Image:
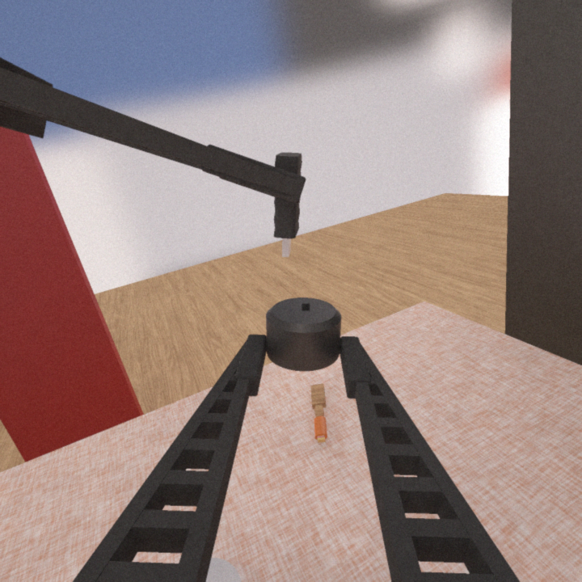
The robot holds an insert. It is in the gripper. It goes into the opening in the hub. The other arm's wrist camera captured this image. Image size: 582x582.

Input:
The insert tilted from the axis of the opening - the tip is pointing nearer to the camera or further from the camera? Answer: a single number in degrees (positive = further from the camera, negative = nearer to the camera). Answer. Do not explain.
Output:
3
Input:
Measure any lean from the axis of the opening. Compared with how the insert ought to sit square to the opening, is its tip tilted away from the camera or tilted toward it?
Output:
Away from the camera
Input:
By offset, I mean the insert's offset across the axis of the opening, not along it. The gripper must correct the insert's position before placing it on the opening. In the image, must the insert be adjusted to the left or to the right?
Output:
To the right
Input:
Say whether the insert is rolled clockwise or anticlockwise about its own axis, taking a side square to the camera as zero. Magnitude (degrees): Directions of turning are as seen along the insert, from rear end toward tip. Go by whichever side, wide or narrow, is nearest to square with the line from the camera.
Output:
Unclear from this view: somewhere between 14° clockwise and 14° anticlockwise. A closer look or another angle would help.
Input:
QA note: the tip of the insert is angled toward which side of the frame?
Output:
Left
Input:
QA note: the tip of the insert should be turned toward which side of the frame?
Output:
Right
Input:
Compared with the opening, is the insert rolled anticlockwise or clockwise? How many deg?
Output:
Hard to tell from this view: probably between 30° clockwise and 1° clockwise. A closer look or another angle would help.
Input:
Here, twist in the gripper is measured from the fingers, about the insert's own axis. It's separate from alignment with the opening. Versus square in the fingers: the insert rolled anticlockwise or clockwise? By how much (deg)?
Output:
Hard to tell from this view: somewhere between 11° clockwise and 17° anticlockwise. I'd look again from closer, or from another side.
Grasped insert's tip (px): [286, 254]
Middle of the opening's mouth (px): [306, 307]
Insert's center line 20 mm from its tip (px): [288, 191]
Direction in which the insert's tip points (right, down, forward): [-0.04, 0.91, 0.41]
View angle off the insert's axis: 71°
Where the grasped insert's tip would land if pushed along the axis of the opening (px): [286, 309]
